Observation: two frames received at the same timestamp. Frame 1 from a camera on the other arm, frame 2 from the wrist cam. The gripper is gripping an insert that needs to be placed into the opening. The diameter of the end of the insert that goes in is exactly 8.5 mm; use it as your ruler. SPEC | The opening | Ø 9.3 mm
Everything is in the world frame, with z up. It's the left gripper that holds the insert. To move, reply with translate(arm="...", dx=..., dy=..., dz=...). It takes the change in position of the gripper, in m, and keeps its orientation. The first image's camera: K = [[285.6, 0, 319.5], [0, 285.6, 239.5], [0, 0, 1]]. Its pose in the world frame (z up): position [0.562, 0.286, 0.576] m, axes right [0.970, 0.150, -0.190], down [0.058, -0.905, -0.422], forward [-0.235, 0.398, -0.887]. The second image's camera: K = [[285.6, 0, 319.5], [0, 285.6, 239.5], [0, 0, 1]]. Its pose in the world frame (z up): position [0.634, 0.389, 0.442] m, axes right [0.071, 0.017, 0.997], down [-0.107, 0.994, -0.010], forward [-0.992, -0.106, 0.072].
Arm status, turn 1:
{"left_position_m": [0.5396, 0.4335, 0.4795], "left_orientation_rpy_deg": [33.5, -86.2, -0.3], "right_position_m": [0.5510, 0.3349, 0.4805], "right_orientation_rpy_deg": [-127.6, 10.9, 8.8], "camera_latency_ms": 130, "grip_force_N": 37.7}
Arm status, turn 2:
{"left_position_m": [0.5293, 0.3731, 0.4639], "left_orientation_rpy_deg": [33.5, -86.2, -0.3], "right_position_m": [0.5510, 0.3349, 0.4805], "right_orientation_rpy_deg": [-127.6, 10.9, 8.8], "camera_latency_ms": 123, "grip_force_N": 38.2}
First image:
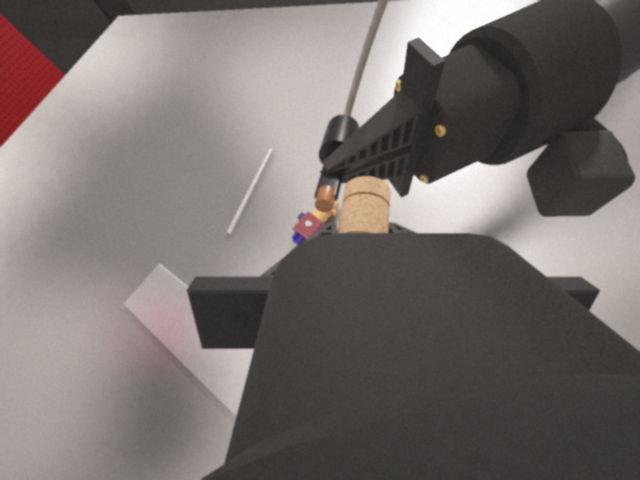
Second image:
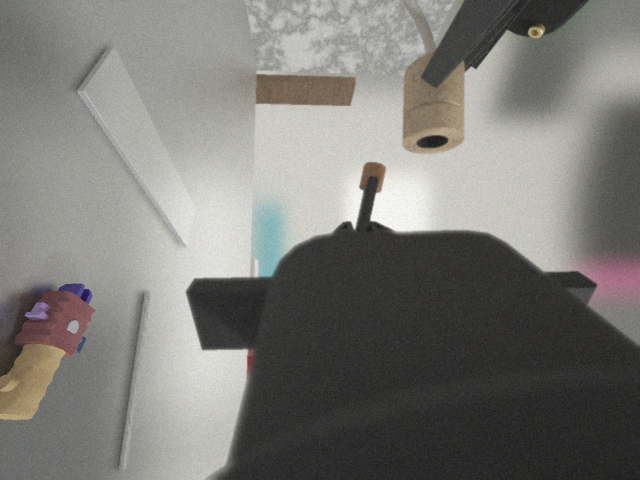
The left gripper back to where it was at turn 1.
translate(arm="left", dx=0.0103, dy=0.0604, dz=0.0156)
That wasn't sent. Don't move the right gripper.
translate(arm="right", dx=0.0000, dy=0.0000, dz=0.0000)
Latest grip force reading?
38.2 N
